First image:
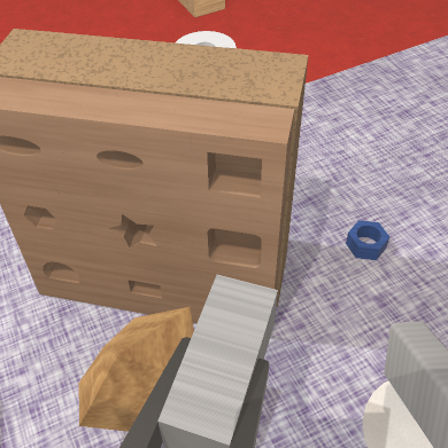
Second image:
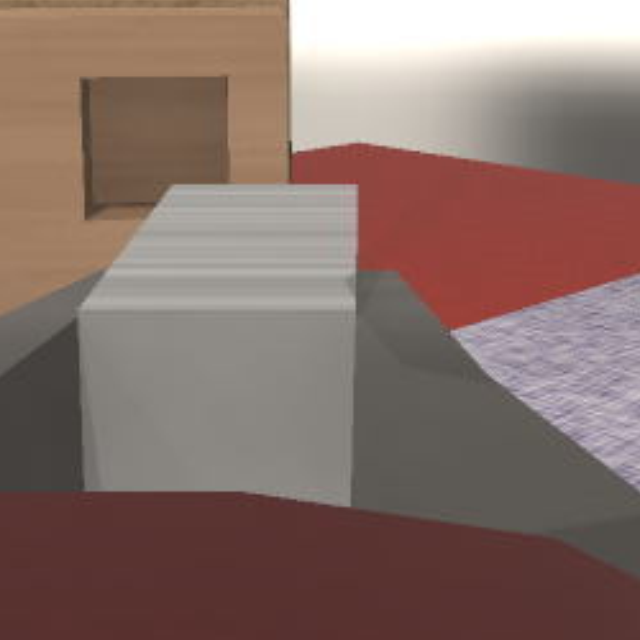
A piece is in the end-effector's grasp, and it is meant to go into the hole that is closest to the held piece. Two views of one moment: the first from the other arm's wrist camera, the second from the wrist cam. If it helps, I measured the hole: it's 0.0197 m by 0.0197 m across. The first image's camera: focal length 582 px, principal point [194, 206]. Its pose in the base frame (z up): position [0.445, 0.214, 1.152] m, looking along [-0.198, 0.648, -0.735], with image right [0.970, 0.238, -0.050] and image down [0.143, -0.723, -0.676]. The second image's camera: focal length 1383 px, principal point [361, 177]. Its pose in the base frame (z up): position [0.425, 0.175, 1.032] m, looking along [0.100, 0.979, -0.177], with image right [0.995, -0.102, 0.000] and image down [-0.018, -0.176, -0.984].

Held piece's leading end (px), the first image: [246, 299]
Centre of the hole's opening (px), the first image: [234, 175]
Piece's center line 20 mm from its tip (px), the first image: [227, 354]
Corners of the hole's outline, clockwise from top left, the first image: [207, 152], [262, 159], [260, 197], [208, 190]
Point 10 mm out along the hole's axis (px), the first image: [228, 194]
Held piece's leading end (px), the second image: [266, 274]
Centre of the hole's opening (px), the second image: [155, 148]
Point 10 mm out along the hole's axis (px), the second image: [152, 160]
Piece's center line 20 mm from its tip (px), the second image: [250, 329]
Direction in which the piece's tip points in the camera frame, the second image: [0.00, -0.17, 0.98]
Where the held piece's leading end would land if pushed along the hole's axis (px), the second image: [254, 189]
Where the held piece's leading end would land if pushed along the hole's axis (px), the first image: [269, 191]
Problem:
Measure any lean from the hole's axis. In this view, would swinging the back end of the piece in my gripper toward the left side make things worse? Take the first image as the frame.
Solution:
Yes
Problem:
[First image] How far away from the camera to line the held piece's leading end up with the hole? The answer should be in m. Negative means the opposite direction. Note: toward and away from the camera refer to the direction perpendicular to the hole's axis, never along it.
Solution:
-0.004
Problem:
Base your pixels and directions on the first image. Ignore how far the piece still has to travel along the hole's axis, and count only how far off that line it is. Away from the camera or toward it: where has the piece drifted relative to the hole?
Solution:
Away from it
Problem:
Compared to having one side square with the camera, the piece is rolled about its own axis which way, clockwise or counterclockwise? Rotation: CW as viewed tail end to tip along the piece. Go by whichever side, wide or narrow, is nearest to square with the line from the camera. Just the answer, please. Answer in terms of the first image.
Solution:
Counterclockwise
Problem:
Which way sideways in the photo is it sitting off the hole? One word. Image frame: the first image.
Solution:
right
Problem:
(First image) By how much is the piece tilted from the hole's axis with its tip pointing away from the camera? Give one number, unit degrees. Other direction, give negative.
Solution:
-1
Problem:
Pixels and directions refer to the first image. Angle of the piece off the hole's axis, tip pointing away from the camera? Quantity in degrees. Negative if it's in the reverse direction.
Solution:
-1
